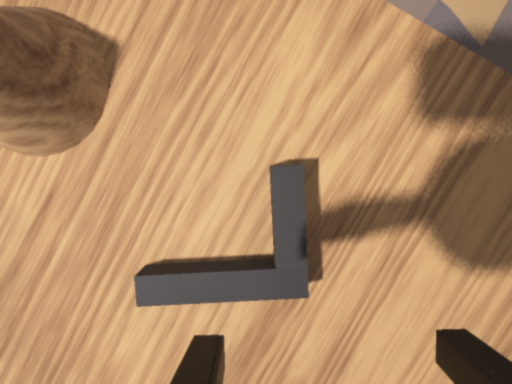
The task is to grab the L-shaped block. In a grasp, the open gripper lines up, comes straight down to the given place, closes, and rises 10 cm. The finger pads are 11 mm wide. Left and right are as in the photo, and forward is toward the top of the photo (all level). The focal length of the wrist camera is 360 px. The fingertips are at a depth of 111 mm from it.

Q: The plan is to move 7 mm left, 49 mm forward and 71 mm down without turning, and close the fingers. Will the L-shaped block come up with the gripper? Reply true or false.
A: false

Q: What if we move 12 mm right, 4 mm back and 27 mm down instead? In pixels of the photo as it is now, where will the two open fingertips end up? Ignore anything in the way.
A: [262, 323] and [431, 319]

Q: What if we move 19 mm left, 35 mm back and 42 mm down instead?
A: [188, 377] and [338, 373]

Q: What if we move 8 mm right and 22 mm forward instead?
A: [250, 280] and [465, 275]

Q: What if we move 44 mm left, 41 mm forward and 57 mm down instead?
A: [137, 197] and [280, 194]

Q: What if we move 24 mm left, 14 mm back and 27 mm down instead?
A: [169, 349] and [337, 345]

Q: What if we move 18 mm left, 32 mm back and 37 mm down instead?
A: [189, 376] and [344, 372]
